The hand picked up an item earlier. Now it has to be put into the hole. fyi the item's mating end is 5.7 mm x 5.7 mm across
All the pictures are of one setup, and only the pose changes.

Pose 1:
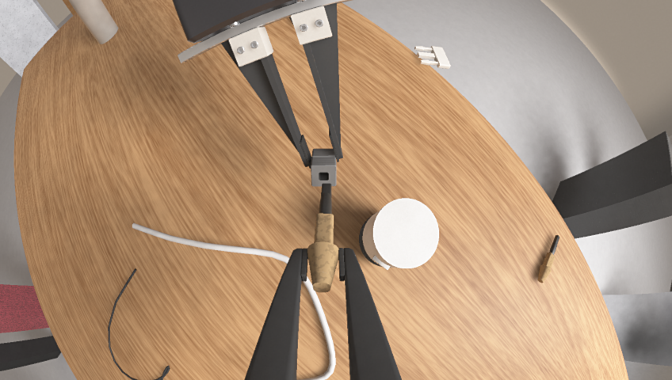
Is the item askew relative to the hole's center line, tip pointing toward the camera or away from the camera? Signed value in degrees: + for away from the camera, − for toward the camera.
-2
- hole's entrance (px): [323, 176]
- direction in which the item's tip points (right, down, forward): [0.01, -0.62, 0.78]

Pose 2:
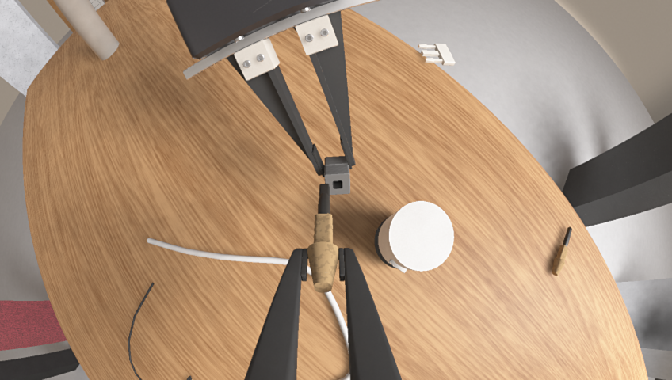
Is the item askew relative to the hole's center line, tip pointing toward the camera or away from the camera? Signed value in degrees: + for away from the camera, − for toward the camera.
-2
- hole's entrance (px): [337, 184]
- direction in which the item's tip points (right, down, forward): [-0.02, -0.62, 0.79]

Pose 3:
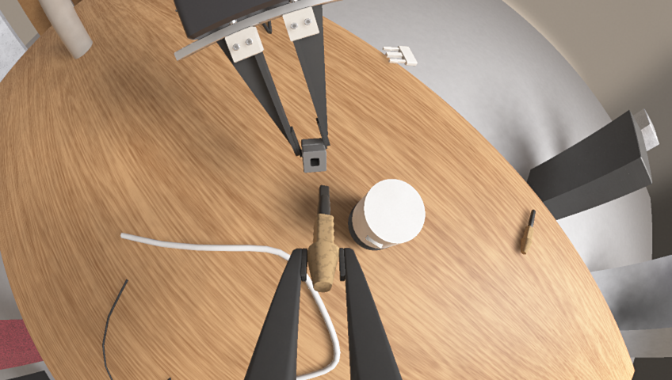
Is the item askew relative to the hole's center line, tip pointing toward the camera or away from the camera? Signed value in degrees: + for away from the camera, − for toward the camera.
-1
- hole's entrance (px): [314, 162]
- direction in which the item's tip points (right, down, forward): [-0.03, -0.60, 0.80]

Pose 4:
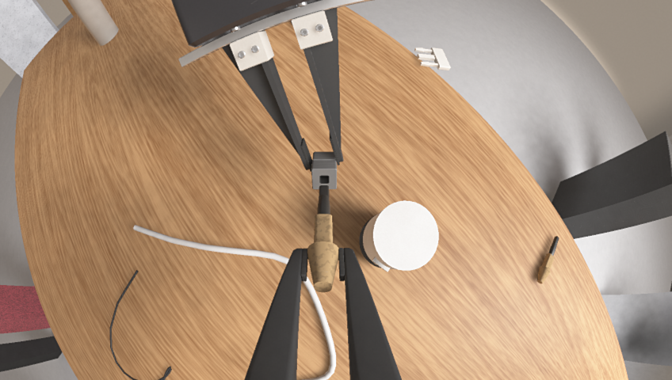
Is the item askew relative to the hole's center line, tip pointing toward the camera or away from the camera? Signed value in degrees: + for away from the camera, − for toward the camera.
0
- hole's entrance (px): [324, 179]
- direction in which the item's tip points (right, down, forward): [-0.03, -0.60, 0.80]

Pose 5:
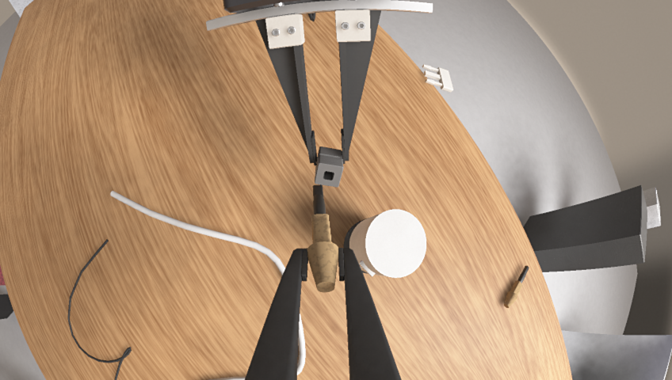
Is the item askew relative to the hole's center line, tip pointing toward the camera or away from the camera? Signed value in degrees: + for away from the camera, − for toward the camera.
0
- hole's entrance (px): [328, 175]
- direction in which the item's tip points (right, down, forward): [-0.10, -0.60, 0.79]

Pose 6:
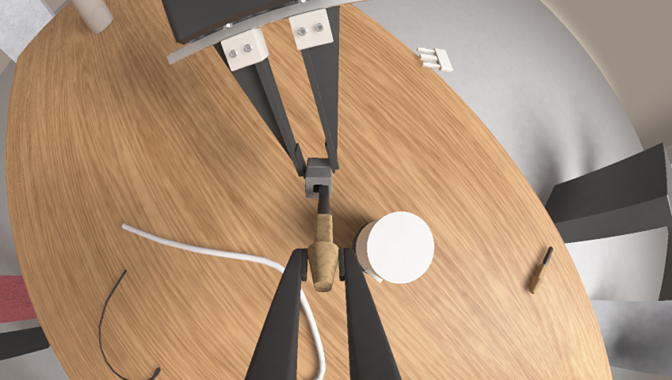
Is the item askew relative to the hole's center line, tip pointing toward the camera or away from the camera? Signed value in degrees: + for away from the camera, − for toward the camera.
+2
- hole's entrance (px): [318, 188]
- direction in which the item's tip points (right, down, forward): [-0.03, -0.60, 0.80]

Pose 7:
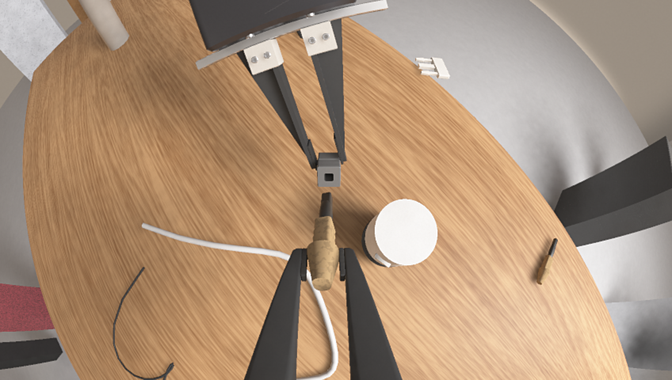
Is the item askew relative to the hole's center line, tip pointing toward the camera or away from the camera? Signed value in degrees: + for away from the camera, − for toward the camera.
+3
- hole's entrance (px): [328, 177]
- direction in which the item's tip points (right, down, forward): [0.01, -0.51, 0.86]

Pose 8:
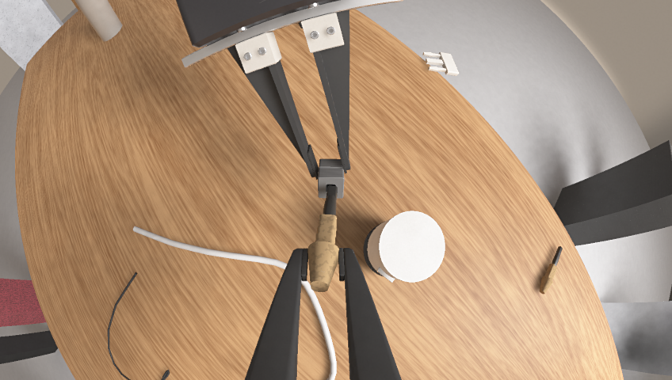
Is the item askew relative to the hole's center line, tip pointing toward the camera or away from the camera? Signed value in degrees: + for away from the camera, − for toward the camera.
0
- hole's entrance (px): [330, 188]
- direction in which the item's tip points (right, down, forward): [0.07, -0.59, 0.81]
